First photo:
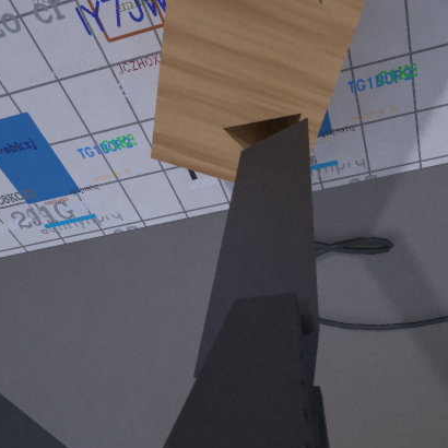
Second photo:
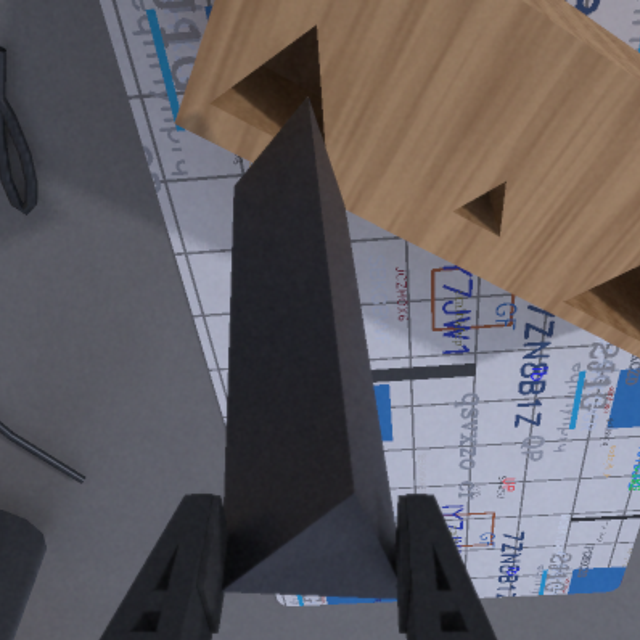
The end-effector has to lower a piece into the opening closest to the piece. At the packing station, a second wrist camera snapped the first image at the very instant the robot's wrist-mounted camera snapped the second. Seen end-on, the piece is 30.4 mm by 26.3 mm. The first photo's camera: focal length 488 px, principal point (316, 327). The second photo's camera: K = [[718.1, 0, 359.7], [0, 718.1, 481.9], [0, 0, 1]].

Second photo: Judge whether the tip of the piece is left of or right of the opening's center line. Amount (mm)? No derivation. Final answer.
5.7 mm right
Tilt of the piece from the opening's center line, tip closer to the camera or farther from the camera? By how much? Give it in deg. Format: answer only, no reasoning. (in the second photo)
1° closer
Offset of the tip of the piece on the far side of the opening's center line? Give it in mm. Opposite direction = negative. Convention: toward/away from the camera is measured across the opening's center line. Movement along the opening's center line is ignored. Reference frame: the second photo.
7.9
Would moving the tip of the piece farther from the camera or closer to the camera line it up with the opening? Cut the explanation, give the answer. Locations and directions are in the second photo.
closer
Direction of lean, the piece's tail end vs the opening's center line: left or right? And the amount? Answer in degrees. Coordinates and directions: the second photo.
6° right
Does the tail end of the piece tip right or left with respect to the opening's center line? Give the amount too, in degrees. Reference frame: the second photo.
6° right
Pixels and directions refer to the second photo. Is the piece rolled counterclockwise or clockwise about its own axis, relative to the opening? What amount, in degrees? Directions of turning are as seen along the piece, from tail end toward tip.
15° counterclockwise
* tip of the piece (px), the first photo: (284, 153)
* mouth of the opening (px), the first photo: (267, 143)
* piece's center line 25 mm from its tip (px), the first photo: (282, 180)
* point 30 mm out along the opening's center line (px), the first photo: (262, 178)
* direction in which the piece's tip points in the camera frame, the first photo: [-0.03, -0.66, 0.75]
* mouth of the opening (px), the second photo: (284, 100)
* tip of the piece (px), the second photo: (296, 165)
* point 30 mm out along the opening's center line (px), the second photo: (275, 147)
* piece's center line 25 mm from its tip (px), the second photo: (300, 215)
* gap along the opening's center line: 19.2 mm
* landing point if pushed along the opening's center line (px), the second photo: (300, 135)
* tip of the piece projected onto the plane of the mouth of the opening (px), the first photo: (286, 132)
